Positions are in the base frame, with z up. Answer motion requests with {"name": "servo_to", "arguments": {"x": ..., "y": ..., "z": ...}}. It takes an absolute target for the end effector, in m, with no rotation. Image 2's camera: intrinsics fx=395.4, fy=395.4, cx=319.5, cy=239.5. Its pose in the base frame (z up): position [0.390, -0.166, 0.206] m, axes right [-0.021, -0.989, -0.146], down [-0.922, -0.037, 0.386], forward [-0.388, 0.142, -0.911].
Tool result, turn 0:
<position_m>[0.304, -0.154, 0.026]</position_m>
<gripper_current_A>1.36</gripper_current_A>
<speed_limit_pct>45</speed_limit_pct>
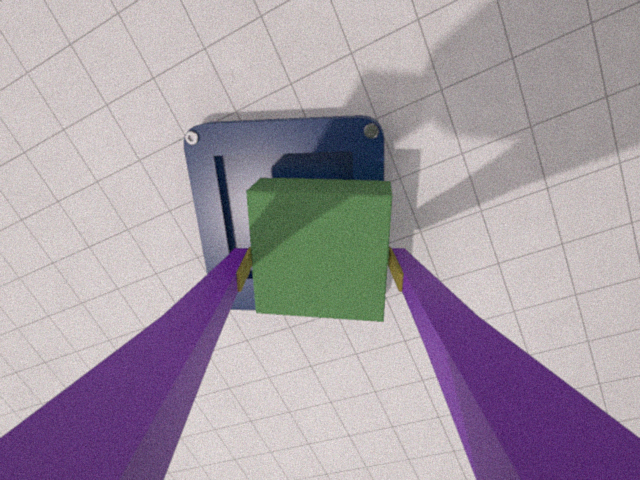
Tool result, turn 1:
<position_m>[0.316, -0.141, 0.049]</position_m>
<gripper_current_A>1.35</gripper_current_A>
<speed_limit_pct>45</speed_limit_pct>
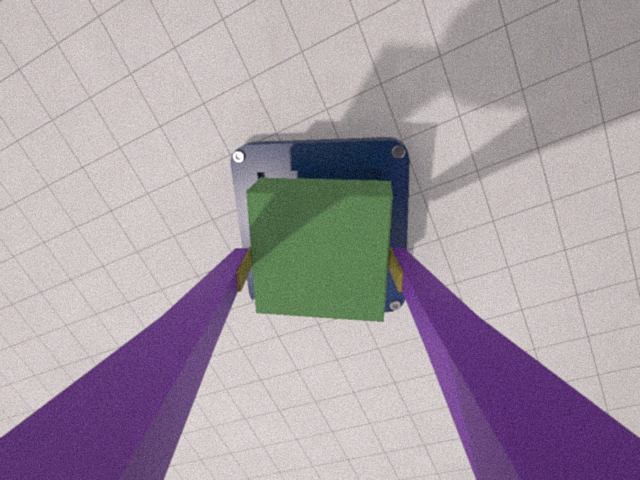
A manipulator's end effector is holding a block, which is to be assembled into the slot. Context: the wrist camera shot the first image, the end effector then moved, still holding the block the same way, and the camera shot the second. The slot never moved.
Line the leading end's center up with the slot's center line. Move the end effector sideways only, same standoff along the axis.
{"name": "servo_to", "arguments": {"x": 0.312, "y": -0.136, "z": 0.049}}

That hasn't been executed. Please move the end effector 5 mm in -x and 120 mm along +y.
{"name": "servo_to", "arguments": {"x": 0.311, "y": -0.021, "z": 0.049}}

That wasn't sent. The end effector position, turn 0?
[0.304, -0.154, 0.026]
